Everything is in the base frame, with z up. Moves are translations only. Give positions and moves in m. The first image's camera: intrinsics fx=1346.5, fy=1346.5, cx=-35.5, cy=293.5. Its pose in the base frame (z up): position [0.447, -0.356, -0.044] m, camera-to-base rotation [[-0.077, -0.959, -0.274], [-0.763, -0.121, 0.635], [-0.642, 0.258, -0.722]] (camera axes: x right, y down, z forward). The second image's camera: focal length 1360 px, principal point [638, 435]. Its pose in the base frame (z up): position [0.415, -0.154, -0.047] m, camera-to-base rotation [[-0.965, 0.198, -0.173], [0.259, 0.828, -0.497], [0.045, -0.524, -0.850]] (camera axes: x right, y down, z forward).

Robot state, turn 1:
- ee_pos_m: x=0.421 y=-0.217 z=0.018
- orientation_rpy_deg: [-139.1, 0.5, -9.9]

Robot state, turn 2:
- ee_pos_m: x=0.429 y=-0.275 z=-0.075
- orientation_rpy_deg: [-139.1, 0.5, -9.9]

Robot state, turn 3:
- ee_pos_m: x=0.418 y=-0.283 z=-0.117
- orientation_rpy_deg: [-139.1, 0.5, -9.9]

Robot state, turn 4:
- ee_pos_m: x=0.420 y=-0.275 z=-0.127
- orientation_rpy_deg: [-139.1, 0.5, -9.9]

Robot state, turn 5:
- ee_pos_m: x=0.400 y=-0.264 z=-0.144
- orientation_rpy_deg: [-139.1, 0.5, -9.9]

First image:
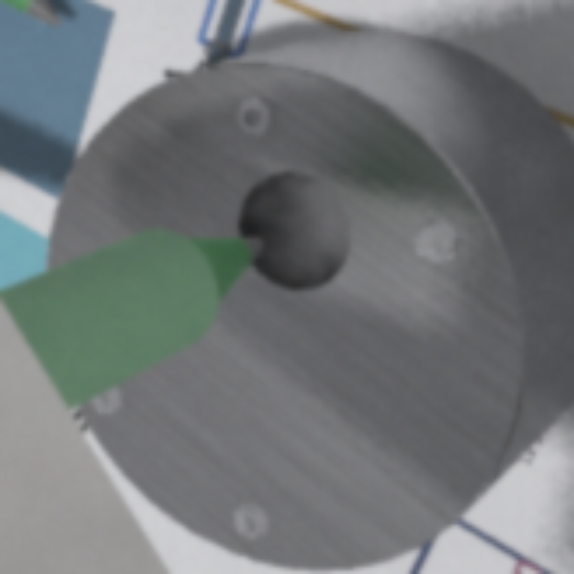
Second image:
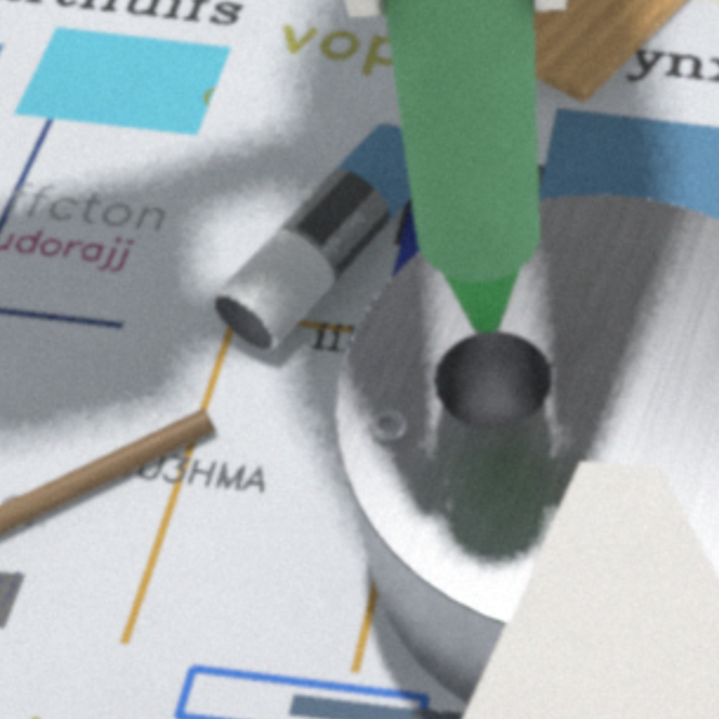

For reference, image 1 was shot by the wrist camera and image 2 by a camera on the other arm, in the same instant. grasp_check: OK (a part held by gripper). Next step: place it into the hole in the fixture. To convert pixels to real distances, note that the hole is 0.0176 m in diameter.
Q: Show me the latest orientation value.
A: [-139.1, 0.5, -9.9]
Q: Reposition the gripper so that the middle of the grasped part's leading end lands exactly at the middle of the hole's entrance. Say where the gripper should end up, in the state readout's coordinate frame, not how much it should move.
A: x=0.400 y=-0.264 z=-0.154
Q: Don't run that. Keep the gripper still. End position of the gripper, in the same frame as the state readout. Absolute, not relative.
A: x=0.400 y=-0.264 z=-0.144
